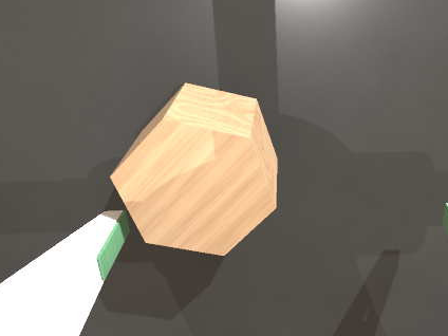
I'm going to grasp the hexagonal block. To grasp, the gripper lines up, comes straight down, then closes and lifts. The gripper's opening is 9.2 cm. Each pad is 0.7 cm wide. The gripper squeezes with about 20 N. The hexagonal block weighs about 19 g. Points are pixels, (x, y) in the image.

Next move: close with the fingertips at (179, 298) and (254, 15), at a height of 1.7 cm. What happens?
It's held firmly, and lifts cleanly.
